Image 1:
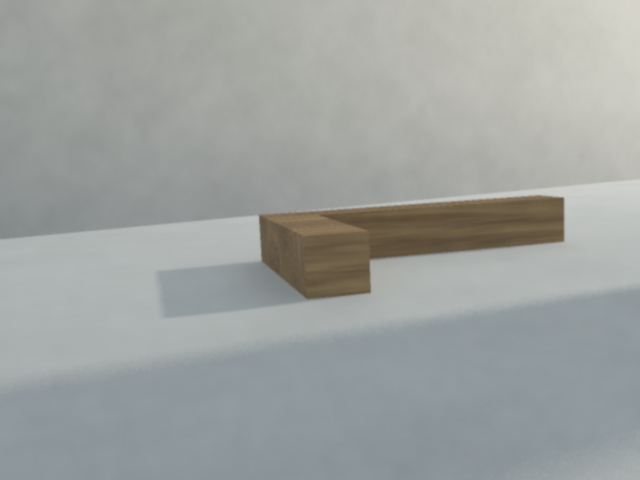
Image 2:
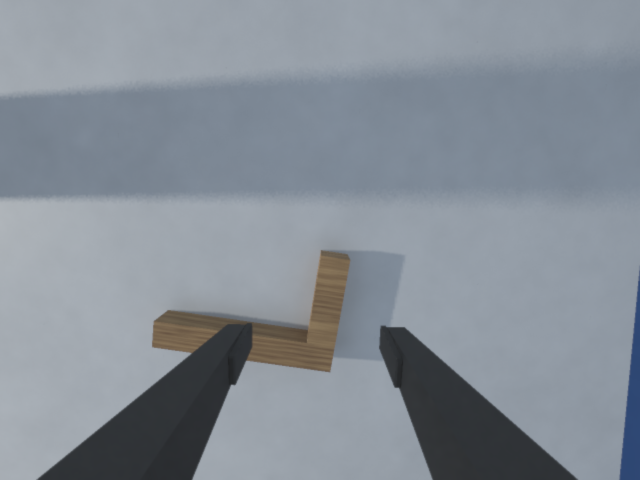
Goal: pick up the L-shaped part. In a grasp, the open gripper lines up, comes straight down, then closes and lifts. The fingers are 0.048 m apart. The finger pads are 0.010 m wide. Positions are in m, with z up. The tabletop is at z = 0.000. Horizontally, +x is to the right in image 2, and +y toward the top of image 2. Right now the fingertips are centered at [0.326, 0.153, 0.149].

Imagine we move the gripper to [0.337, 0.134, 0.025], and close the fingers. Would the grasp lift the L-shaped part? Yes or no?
No

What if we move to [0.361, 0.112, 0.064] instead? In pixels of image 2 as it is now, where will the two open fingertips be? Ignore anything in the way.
[332, 328] and [400, 330]

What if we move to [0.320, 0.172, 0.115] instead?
[255, 265] and [353, 267]

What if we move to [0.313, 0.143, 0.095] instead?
[253, 304] and [336, 306]

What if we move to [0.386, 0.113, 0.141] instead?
[399, 412] and [510, 414]

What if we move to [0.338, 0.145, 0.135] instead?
[288, 337] and [399, 339]

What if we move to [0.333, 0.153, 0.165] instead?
[261, 359] and [409, 361]

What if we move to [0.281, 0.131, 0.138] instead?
[155, 370] and [267, 372]

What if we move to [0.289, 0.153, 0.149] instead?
[154, 334] and [281, 336]
